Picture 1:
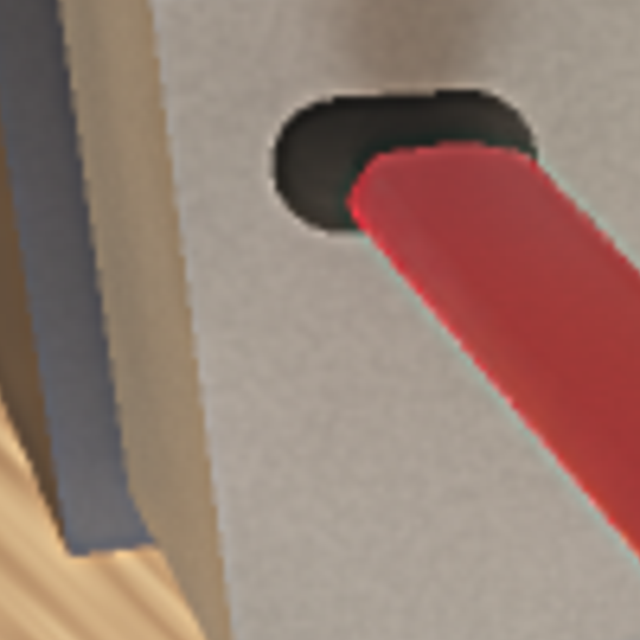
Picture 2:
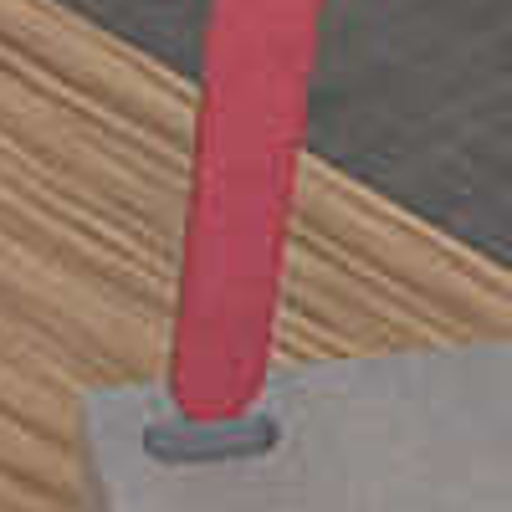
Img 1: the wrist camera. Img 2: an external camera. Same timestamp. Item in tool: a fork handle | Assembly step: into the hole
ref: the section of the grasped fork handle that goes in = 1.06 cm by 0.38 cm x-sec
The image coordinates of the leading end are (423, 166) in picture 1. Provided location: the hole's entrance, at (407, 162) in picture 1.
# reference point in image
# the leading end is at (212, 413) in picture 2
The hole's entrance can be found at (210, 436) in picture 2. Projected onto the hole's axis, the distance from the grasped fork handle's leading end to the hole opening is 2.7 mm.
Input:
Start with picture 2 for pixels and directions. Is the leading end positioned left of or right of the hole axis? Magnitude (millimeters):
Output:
0.2 mm right

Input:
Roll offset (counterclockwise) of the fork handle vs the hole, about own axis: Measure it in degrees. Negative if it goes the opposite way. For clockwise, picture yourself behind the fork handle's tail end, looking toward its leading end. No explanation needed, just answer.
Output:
4

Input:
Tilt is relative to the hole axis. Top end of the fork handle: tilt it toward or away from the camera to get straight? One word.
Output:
away
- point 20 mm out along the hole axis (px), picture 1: (501, 258)
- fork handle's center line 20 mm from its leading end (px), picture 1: (546, 300)
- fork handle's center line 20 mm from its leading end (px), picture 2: (231, 263)
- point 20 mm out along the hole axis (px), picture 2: (212, 276)
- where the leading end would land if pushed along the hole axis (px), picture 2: (212, 434)
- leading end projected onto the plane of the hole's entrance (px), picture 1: (411, 155)
